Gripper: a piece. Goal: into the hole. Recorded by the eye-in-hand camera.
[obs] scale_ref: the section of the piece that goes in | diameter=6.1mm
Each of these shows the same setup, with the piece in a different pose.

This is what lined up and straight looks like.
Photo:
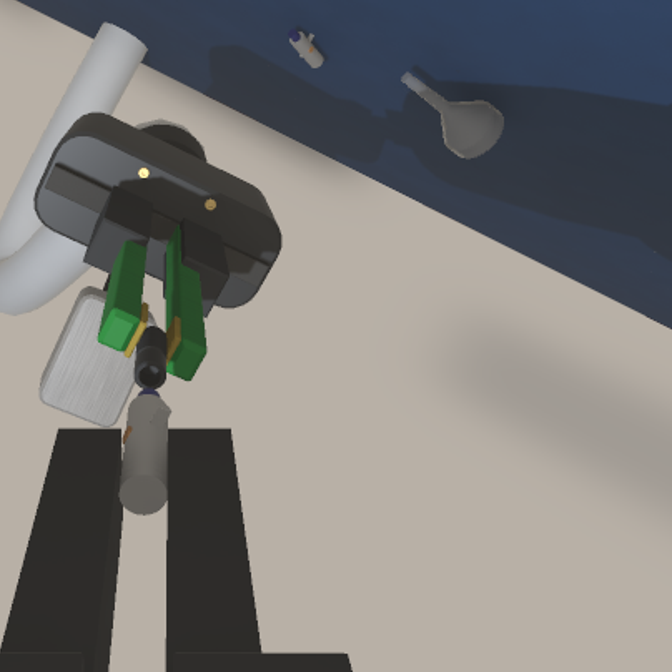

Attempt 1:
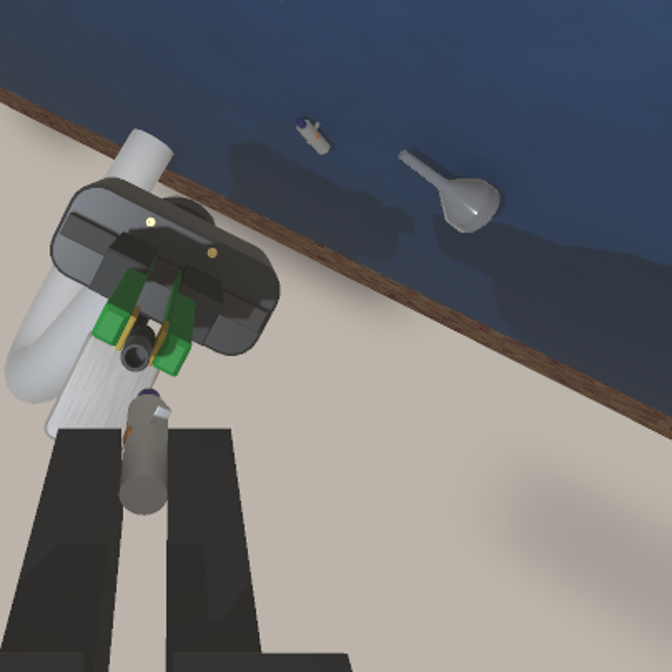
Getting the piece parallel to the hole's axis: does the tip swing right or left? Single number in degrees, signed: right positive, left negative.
+6
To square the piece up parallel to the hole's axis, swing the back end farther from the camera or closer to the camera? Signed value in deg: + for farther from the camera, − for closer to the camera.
-9

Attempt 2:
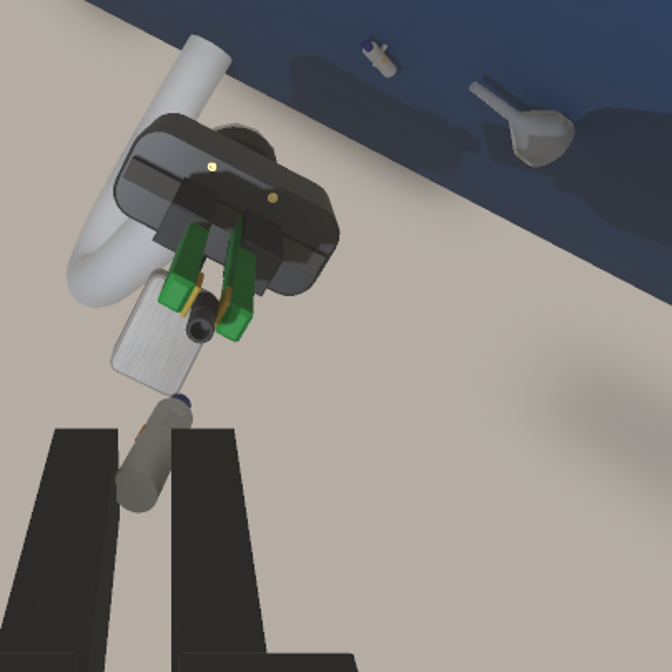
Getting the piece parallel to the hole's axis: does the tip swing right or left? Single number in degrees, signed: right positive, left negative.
-8
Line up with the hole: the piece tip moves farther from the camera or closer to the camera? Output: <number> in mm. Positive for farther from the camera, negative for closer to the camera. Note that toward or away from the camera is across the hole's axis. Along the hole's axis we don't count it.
-1

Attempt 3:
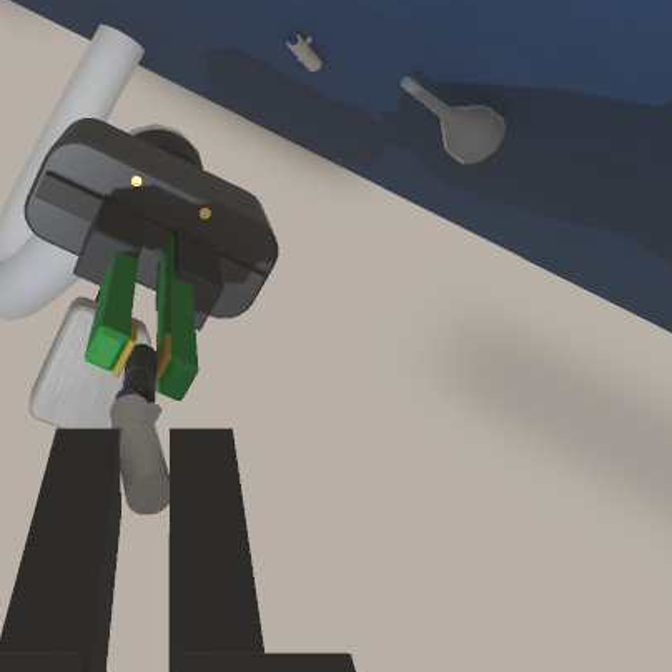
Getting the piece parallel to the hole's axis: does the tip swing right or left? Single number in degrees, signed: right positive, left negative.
+11
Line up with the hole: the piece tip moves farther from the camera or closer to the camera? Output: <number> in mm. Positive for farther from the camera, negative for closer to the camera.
+2

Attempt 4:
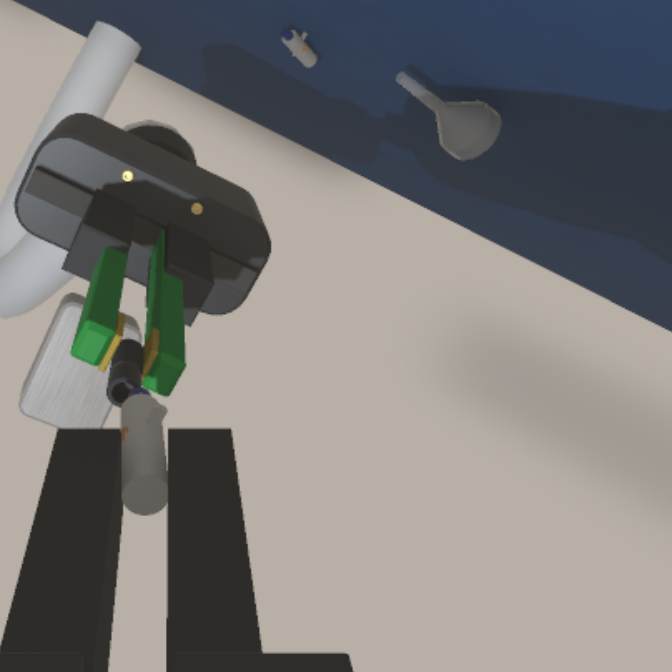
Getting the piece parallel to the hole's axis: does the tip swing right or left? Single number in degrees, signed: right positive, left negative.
+4
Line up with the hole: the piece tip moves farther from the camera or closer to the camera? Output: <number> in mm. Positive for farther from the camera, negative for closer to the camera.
0
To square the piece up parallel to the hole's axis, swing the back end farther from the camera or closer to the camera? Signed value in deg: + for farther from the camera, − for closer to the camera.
0

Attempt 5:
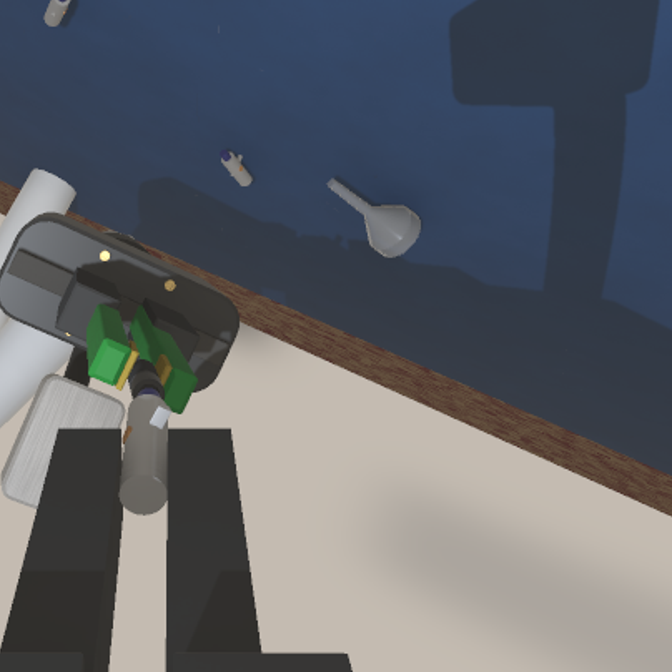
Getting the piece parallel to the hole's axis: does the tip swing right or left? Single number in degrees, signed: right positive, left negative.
-11
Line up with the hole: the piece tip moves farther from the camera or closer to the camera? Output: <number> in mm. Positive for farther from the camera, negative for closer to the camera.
+3
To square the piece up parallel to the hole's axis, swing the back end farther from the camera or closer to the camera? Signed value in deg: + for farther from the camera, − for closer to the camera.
-12

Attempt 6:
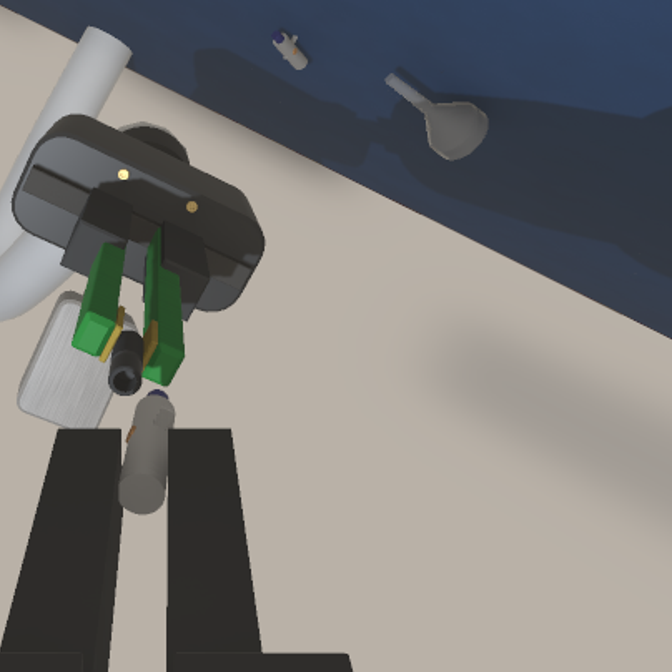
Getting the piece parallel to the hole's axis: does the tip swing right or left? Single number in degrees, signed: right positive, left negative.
-5
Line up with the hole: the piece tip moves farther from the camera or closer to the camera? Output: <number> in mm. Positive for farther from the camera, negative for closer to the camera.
-2
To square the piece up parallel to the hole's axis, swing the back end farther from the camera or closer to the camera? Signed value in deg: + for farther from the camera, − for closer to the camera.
0

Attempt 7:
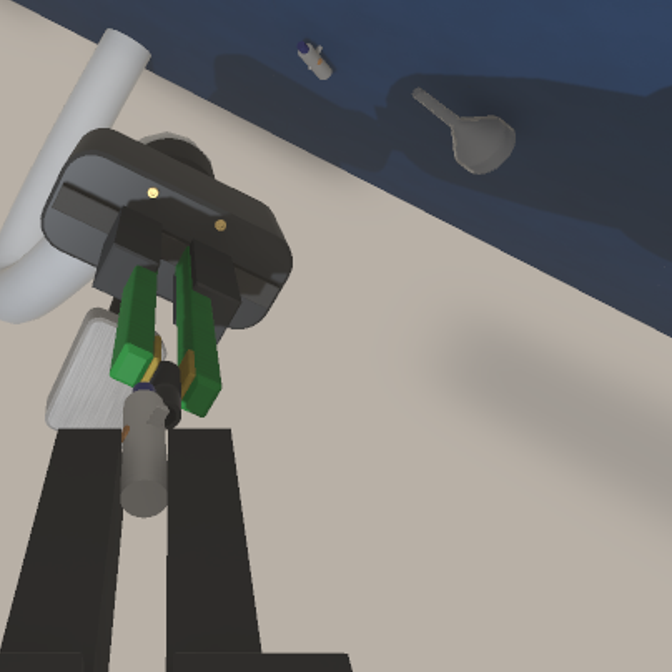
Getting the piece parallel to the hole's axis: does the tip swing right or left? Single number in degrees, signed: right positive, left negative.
+3
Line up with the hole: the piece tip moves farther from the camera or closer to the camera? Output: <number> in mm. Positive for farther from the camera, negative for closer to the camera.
+9
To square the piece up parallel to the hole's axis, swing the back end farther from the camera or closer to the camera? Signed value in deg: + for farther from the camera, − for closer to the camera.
-5
